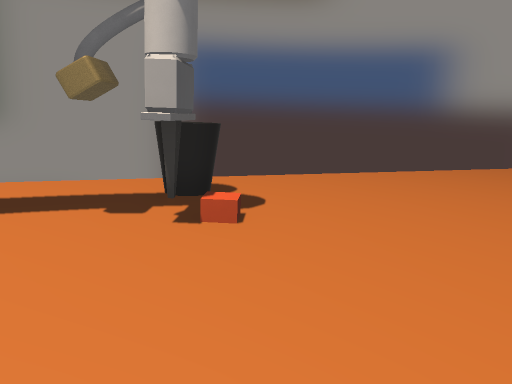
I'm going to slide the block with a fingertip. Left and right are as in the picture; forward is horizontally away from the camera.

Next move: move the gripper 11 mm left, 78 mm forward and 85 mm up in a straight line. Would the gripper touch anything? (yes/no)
no
